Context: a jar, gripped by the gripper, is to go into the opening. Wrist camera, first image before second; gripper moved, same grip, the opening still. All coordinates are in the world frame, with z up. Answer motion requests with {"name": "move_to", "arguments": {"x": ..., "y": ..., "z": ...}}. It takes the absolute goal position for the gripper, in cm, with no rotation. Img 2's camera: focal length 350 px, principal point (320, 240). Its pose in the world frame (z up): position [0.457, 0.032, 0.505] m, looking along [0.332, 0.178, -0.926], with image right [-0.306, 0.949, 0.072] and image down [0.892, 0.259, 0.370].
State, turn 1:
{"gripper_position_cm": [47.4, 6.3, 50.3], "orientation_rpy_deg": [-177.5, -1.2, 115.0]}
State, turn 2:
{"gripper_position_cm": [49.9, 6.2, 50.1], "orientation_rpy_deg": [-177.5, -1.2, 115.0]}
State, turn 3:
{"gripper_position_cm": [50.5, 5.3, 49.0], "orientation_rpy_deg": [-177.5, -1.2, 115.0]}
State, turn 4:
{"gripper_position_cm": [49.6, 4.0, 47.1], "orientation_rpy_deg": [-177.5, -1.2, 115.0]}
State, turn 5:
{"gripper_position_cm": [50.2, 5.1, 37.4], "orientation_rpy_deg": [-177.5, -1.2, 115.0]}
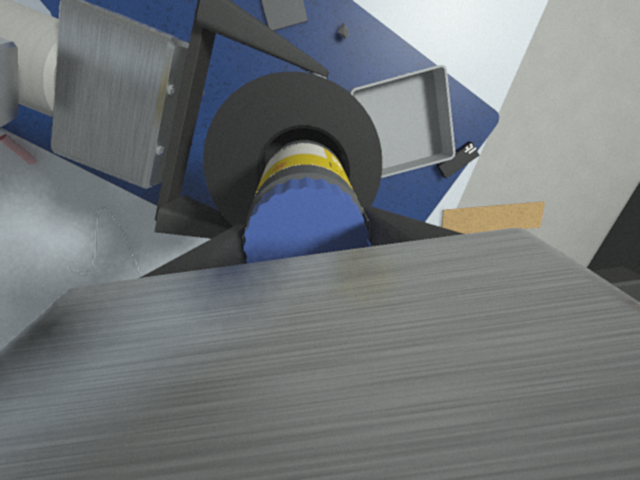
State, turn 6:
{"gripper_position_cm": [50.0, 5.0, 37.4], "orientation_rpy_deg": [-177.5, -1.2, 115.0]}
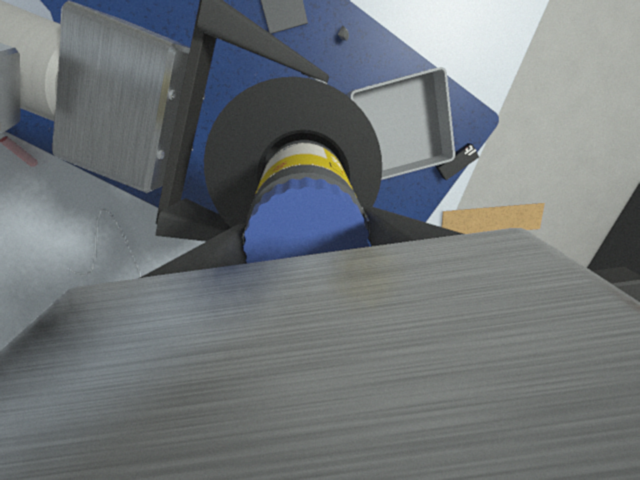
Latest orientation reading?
[-177.5, -1.2, 115.0]

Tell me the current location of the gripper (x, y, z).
[50.0, 5.0, 37.4]

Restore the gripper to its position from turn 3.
{"name": "move_to", "arguments": {"x": 50.5, "y": 5.3, "z": 49.0}}

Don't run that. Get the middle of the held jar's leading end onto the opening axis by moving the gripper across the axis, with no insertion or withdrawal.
{"name": "move_to", "arguments": {"x": 50.0, "y": 5.0, "z": 37.4}}
